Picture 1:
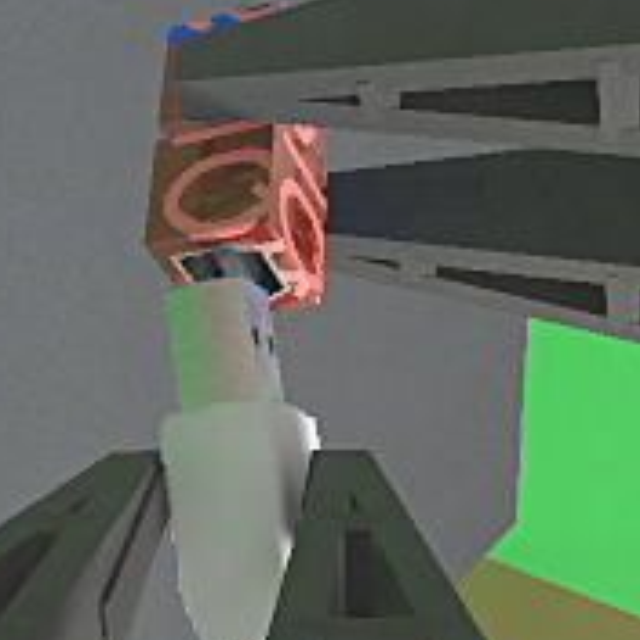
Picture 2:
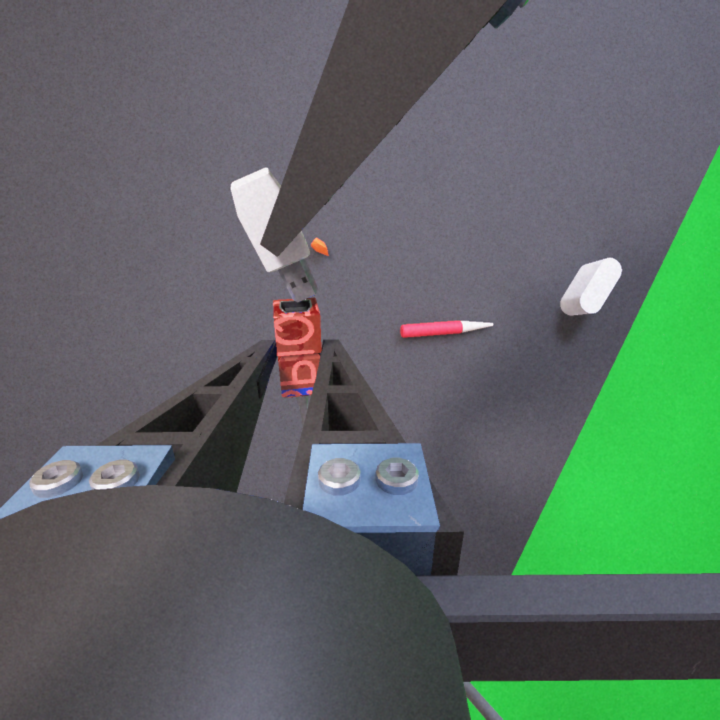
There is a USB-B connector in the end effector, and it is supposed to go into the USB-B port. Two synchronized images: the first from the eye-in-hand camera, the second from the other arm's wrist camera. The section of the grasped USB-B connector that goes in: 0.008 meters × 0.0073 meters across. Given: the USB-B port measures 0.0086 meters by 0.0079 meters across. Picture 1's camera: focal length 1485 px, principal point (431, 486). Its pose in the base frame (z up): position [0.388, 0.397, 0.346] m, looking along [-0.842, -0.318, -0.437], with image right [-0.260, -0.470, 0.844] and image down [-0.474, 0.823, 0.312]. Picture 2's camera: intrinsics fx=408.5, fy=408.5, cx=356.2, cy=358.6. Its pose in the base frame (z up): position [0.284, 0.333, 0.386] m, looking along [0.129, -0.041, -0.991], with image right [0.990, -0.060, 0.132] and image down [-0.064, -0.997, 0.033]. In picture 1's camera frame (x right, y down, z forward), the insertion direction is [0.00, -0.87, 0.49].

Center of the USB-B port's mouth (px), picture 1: (234, 277)
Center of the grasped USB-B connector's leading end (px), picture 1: (218, 291)
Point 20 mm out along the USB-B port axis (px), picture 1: (220, 459)
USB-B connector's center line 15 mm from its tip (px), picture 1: (242, 448)
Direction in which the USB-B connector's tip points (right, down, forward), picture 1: [-0.17, -0.97, 0.18]
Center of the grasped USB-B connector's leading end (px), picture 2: (305, 293)
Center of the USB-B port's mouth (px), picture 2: (295, 306)
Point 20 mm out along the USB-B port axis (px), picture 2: (291, 238)
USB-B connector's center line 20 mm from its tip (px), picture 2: (275, 231)
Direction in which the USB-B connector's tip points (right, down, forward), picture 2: [0.33, 0.73, 0.60]
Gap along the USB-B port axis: 3.8 mm
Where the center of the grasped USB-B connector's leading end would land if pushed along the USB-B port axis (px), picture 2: (306, 305)
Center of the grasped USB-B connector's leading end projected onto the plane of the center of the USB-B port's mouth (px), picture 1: (221, 258)
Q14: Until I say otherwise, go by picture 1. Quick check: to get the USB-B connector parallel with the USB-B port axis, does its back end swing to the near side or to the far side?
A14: Near side
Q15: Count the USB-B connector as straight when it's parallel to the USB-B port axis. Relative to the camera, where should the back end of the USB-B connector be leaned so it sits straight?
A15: Toward the camera
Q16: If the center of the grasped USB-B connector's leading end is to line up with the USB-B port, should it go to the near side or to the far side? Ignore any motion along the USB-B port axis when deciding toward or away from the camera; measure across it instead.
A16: Far side
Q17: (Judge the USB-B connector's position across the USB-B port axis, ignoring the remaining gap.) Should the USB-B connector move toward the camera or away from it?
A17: away
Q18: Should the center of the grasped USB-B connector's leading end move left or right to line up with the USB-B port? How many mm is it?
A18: Right, 1.4 mm
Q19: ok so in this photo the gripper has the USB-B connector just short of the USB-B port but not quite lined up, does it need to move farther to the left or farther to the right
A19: farther to the right
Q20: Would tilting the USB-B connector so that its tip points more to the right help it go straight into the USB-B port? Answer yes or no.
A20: yes
